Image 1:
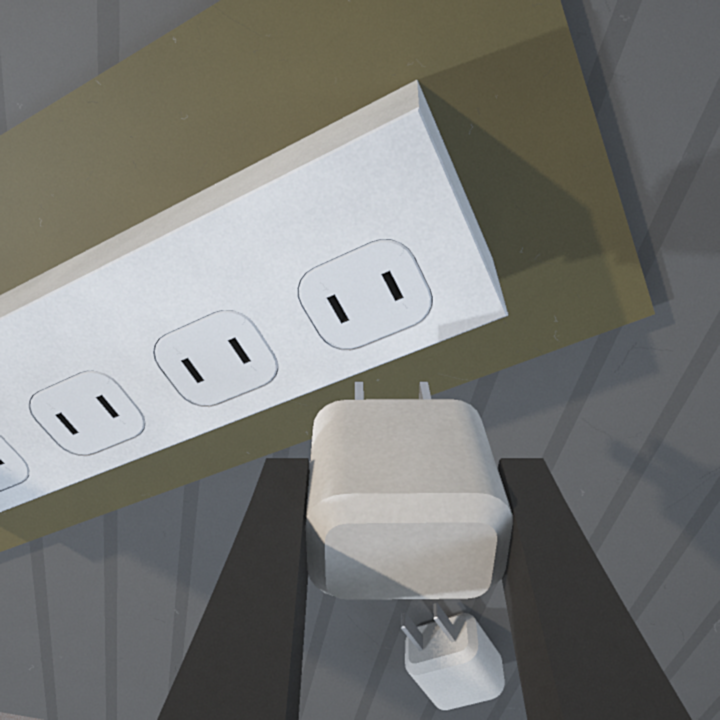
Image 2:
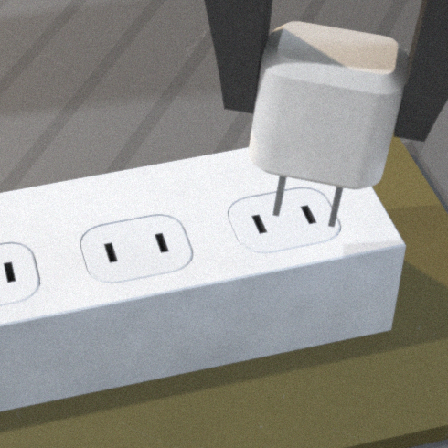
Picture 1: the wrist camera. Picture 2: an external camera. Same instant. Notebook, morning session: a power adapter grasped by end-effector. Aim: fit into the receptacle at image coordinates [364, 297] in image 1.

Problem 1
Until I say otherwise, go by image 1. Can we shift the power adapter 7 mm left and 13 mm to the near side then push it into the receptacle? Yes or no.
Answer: No. Tilt the power adapter's tail end 4.5 degrees left and 3.3 degrees to the far side, pivoting on its tip. Turn it 26.9 degrees counterclockwise, as seen from its tail end. Then make that move, and guide it straight in.
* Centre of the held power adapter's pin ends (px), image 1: [390, 394]
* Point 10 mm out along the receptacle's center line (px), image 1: [362, 320]
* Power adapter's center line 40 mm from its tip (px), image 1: [407, 540]
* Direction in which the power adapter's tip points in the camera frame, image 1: [-0.02, -0.48, 0.88]
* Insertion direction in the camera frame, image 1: [0.06, -0.53, 0.85]
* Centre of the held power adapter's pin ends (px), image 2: [304, 213]
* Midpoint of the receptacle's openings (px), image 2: [283, 219]
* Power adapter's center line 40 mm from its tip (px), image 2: [334, 65]
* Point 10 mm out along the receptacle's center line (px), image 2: [286, 188]
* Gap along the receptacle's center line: 15 mm
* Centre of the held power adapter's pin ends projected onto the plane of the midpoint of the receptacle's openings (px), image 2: [300, 261]
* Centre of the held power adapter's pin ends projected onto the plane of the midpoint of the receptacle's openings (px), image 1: [392, 354]
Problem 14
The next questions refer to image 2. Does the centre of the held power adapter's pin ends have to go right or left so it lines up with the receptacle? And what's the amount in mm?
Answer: Left, 5 mm
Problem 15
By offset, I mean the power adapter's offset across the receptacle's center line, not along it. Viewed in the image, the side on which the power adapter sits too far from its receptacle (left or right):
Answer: Right
